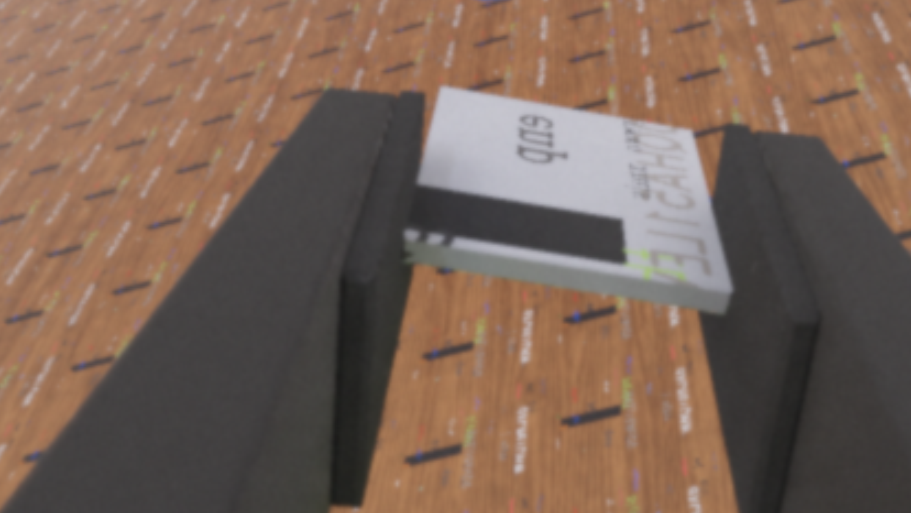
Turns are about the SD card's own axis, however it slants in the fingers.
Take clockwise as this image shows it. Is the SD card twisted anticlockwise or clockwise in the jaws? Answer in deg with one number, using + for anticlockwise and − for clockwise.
-5
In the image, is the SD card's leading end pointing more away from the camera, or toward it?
away
